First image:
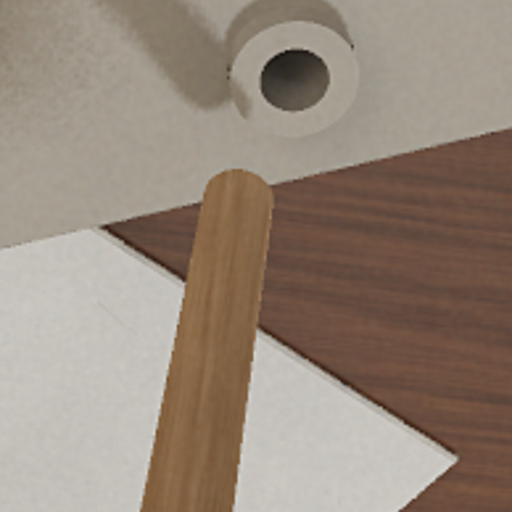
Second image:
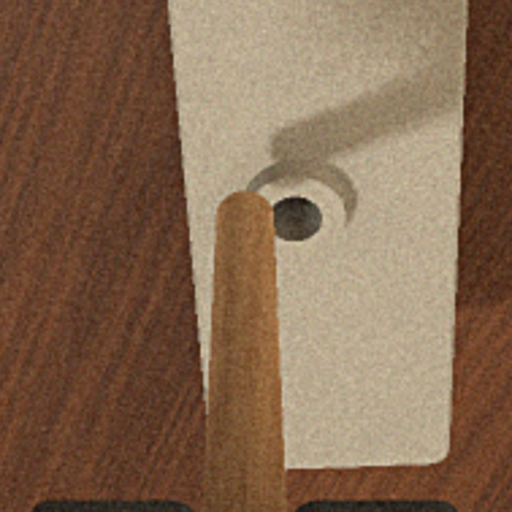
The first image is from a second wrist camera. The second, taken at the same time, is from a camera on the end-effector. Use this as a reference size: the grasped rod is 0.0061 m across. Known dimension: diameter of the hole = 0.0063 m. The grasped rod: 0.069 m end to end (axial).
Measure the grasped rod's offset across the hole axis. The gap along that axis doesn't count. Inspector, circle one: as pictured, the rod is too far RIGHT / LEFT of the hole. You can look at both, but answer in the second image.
Left
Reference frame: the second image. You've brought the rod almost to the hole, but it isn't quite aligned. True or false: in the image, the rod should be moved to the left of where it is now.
False
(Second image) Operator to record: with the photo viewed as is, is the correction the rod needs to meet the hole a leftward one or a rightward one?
Rightward
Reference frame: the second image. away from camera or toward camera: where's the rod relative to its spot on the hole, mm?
toward camera, 7 mm
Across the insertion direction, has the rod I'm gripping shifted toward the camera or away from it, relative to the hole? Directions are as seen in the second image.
It has shifted toward the camera.
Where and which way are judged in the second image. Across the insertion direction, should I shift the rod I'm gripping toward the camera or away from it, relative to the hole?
I should shift it away from the camera.
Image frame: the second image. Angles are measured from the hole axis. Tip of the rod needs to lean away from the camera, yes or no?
No
